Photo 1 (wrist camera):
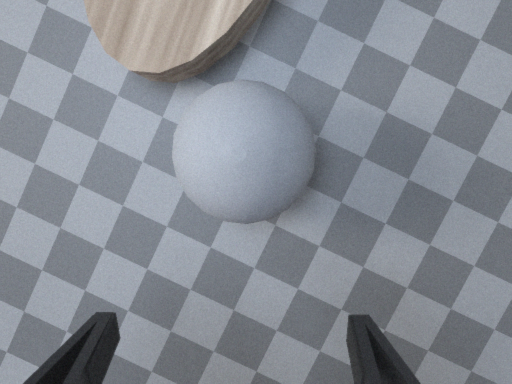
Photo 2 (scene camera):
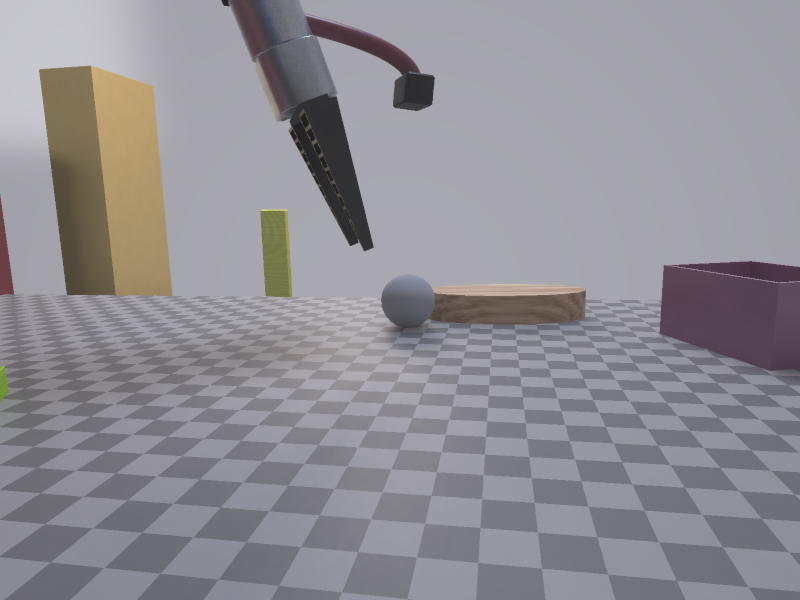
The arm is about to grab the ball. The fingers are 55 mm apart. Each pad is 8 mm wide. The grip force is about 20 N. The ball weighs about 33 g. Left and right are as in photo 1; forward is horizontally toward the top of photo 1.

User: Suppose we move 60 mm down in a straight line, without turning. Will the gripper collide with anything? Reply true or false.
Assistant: false
